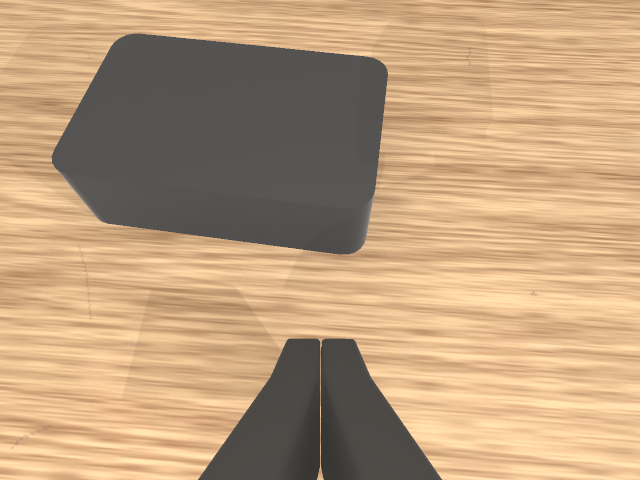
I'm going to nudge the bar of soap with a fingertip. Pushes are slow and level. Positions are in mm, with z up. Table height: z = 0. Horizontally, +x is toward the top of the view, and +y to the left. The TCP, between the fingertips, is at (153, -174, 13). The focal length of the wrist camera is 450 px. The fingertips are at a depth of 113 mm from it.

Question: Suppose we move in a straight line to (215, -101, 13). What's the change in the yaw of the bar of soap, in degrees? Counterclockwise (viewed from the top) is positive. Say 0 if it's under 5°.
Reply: -16

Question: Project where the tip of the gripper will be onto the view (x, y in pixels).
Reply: (91, 181)

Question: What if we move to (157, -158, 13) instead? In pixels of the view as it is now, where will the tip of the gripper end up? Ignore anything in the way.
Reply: (260, 364)

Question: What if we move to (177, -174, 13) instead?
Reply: (320, 292)
